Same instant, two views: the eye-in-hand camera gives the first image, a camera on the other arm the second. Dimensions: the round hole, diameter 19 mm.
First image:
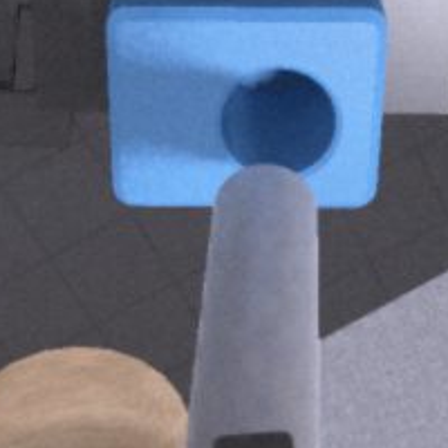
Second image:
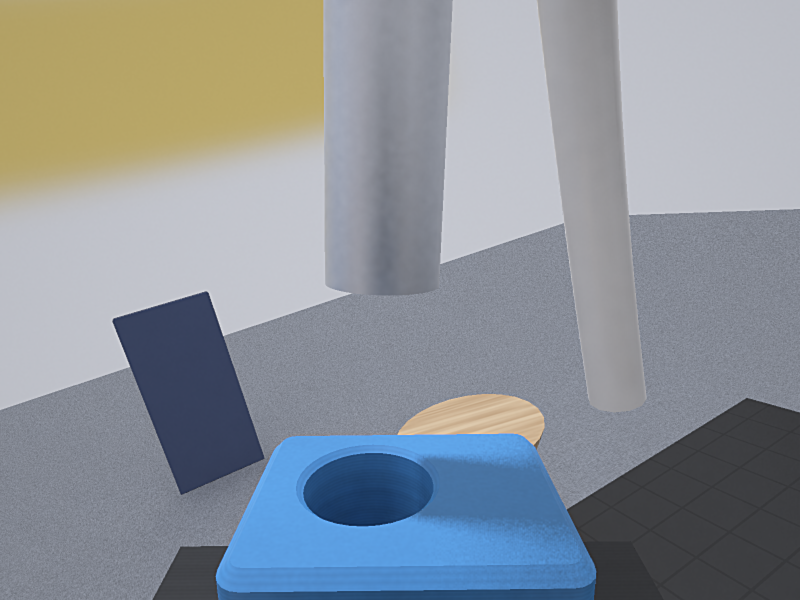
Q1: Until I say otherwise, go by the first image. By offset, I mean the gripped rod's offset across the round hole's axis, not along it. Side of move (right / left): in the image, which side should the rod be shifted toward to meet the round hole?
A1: Right
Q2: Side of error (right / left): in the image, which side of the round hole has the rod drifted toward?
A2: Left
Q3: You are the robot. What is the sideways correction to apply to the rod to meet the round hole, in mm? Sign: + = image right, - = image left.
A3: +2.6 mm
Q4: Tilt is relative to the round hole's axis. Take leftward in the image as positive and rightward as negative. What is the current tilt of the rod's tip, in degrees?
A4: -2°
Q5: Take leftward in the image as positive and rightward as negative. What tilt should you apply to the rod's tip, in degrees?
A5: 2°
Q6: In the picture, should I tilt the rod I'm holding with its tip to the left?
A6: Yes
